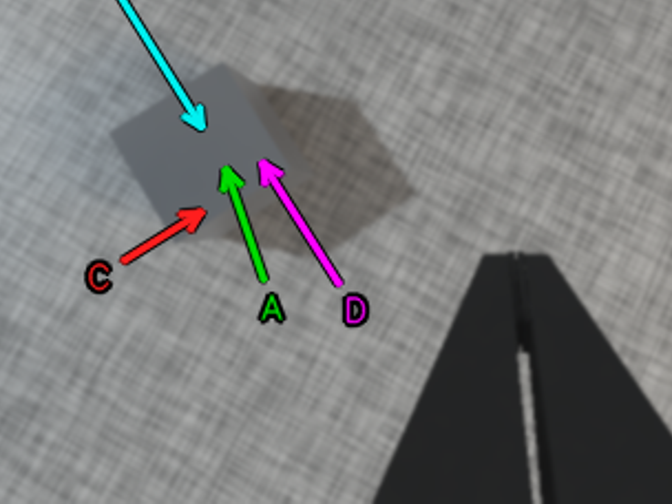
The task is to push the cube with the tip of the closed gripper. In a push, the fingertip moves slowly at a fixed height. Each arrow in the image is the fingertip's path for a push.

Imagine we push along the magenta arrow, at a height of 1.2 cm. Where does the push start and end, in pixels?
From (338, 283) to (263, 163)

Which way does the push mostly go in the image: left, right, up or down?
up

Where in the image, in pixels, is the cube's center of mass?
(220, 155)

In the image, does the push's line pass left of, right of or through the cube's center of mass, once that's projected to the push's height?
Right of it

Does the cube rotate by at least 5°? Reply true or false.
true
